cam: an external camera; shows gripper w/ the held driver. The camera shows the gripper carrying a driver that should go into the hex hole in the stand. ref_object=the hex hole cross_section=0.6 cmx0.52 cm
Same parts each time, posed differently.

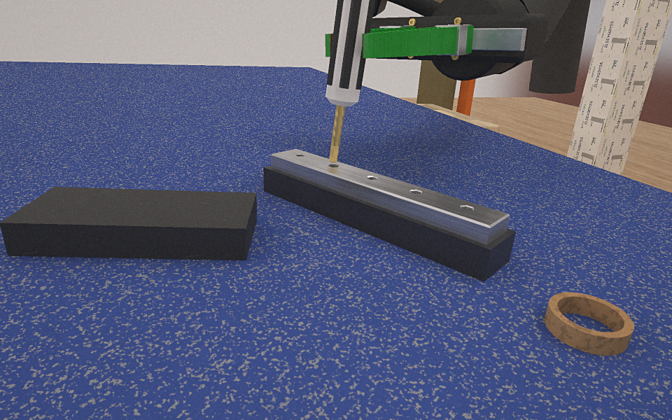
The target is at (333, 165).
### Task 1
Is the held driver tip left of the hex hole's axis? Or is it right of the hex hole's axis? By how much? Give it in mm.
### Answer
0.6 mm left

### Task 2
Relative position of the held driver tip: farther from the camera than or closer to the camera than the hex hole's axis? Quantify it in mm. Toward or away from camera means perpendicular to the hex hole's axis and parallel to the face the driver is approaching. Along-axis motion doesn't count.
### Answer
4.0 mm farther

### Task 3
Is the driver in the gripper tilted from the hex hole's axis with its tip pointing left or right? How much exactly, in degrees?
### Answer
5° left

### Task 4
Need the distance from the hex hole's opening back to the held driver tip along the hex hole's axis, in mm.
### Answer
1.5

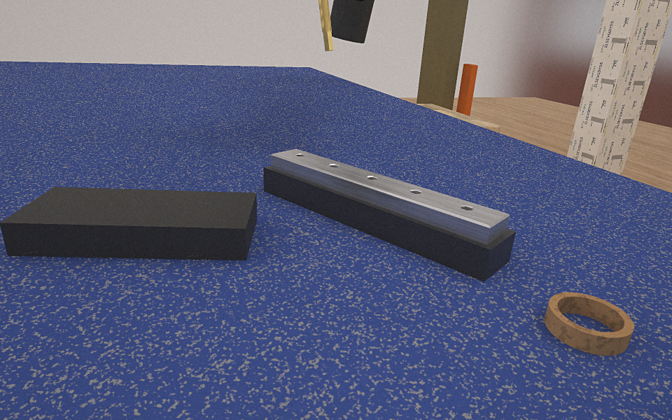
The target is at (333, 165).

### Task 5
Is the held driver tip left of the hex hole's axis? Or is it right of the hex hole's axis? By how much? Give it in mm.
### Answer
5.7 mm left

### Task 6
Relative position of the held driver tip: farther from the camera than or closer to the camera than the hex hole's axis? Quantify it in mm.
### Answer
9.9 mm farther

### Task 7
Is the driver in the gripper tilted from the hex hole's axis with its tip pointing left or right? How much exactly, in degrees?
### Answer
10° right

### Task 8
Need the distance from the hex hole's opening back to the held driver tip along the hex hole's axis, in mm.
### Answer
62.8

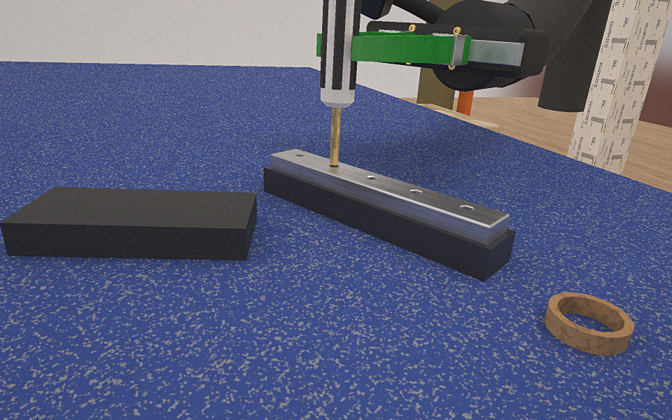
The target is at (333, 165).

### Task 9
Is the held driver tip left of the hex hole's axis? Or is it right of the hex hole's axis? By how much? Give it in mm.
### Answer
0.0 mm

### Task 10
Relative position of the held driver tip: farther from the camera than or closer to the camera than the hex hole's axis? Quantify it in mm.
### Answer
0.0 mm

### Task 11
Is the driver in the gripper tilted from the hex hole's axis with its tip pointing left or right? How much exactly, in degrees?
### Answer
0°

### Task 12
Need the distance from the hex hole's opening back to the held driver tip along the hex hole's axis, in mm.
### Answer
0.8
